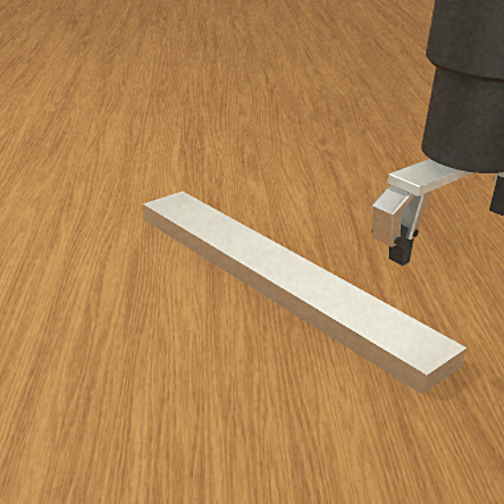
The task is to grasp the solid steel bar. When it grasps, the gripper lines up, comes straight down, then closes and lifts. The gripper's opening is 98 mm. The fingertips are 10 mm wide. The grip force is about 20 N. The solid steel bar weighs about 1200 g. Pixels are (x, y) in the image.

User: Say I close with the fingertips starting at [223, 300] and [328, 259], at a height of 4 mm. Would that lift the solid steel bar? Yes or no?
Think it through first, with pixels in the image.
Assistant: Way in: clear.
The fingers overlap it by 10 mm from their tips.
Width at the pads: 40 mm
Once gripped, the pads press on it head-on.
Weight: about 1200 g
Center of mass: [280, 274], 1 mm horizontally from the middle of where it's gripped
The pads can hold that.
Answer: Yes
